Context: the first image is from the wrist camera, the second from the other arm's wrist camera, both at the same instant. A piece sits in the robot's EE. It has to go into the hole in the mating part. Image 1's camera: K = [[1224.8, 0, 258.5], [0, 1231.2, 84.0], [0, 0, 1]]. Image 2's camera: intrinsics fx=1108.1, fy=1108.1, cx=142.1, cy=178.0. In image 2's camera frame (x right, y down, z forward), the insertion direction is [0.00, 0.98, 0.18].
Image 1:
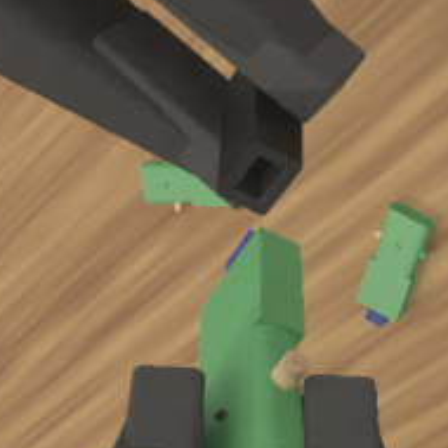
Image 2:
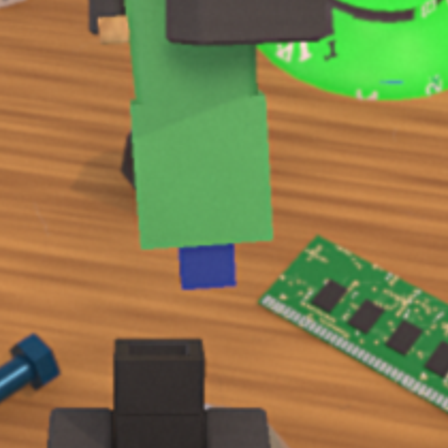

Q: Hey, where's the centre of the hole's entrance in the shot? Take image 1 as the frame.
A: (259, 179)
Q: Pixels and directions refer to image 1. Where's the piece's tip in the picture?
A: (250, 249)
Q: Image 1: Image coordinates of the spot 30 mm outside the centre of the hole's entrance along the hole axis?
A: (252, 358)
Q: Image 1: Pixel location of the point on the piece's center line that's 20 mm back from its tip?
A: (250, 364)
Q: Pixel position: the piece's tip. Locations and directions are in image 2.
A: (207, 284)
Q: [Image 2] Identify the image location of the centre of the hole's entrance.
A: (158, 349)
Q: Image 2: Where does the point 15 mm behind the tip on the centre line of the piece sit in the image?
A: (199, 149)
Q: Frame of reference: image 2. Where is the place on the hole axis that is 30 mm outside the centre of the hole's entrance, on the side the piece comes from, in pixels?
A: (159, 74)
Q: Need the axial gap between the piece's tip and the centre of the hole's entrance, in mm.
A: 6.7 mm
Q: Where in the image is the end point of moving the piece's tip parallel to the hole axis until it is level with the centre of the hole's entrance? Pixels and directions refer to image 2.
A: (207, 342)
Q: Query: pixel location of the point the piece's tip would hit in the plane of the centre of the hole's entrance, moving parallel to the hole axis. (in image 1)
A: (251, 214)
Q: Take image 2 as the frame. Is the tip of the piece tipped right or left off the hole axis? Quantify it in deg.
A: right, 4°
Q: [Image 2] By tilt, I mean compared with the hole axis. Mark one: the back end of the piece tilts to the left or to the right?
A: left
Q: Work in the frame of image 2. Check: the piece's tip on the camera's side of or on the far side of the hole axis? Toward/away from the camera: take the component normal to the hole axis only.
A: far side
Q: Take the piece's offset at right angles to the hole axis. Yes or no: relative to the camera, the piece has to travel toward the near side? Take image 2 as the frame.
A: Yes
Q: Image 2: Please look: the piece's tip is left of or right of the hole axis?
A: right
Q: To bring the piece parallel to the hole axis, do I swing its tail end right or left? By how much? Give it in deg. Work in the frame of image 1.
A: left, 2°
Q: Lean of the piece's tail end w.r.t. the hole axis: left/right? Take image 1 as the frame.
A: right
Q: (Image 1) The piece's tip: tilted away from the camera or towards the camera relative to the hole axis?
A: away
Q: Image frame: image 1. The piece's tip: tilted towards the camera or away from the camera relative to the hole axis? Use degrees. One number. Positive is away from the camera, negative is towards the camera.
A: 4
